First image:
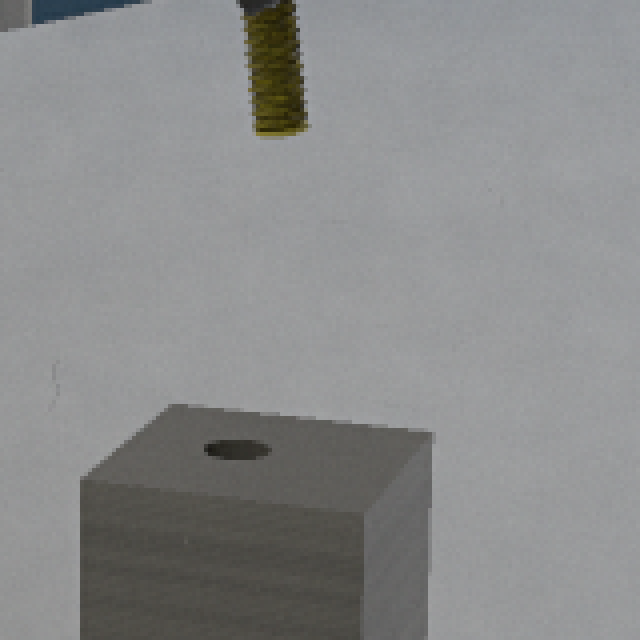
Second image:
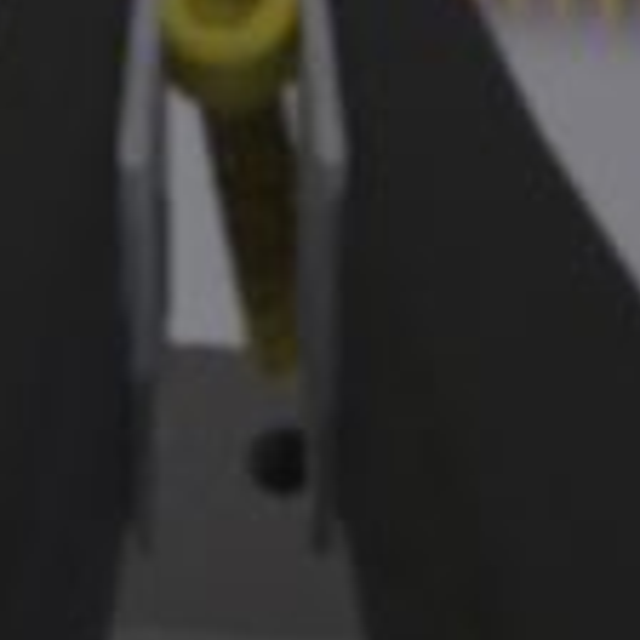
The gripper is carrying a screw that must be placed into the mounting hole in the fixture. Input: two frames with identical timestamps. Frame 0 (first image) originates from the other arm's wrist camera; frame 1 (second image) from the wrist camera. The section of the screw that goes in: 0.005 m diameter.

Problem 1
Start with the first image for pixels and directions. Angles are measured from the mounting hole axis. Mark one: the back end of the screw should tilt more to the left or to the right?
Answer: right
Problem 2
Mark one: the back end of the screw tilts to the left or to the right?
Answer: left
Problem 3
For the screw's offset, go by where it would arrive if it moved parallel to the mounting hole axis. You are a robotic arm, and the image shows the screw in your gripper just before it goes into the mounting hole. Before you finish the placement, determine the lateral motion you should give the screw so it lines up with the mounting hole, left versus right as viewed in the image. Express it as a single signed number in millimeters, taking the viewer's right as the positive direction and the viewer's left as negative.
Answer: -3 mm
